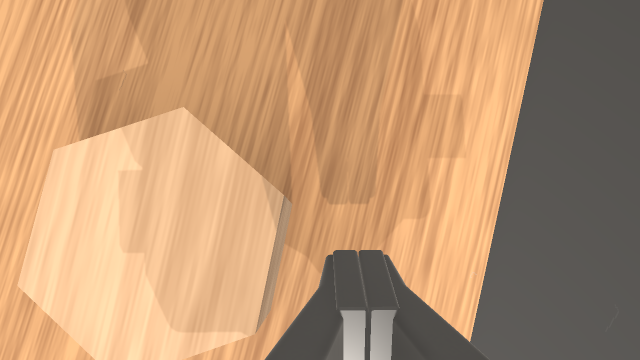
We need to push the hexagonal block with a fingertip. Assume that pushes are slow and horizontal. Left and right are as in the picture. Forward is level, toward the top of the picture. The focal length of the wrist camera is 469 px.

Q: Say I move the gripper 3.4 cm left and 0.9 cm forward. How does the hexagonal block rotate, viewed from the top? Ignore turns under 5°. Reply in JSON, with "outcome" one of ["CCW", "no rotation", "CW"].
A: {"outcome": "no rotation"}

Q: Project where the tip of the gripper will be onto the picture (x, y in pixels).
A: (233, 258)
